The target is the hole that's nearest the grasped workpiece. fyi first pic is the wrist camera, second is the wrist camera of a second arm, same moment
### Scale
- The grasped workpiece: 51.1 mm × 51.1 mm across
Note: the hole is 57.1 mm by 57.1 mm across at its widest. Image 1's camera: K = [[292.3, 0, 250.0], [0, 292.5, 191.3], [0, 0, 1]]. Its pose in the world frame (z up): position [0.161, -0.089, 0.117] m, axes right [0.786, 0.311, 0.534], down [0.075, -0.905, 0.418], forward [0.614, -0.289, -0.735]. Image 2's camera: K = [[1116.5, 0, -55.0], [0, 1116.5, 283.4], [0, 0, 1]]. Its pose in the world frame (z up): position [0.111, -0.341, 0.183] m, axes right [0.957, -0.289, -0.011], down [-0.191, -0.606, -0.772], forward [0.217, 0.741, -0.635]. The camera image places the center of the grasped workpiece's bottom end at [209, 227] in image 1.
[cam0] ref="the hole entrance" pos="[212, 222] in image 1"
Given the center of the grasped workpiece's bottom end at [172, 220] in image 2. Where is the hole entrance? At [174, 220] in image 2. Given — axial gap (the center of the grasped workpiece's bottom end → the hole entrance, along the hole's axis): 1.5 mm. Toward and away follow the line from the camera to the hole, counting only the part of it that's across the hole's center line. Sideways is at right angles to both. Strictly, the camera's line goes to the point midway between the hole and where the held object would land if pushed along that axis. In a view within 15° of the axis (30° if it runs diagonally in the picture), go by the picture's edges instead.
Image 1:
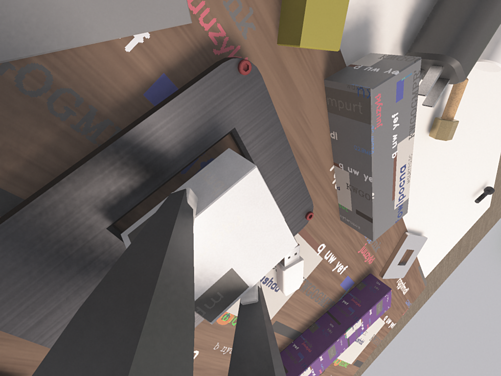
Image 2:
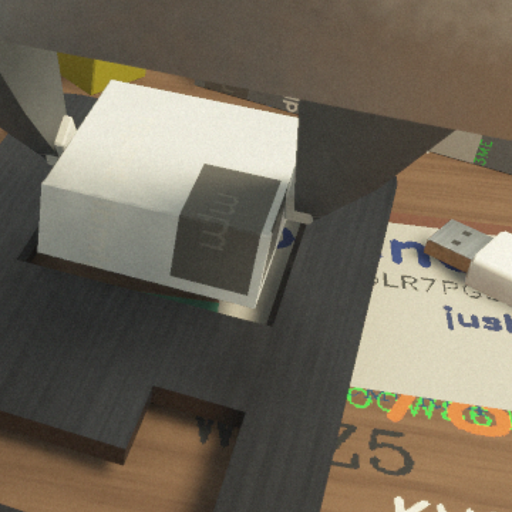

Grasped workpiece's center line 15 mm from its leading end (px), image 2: [179, 168]
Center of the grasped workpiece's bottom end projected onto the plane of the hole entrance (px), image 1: [207, 225]
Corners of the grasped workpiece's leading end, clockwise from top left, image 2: [104, 145], [297, 189], [254, 310], [37, 253]
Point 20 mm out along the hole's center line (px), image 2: [184, 151]
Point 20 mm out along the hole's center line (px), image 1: [234, 247]
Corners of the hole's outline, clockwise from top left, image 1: [112, 228], [233, 132], [280, 218], [194, 294]
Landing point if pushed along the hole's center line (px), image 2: [171, 225]
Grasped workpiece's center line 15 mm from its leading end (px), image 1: [225, 246]
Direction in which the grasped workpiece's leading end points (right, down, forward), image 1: [-0.54, -0.42, 0.73]
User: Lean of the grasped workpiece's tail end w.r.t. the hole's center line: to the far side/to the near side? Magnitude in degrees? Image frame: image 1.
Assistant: 0°
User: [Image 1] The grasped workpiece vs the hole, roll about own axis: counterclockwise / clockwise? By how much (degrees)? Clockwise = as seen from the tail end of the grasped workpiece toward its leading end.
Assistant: 0°
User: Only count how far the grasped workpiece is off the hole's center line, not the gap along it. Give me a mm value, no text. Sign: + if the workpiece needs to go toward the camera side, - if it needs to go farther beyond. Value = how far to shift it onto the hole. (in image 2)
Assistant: -2
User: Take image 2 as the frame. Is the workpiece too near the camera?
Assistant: Yes
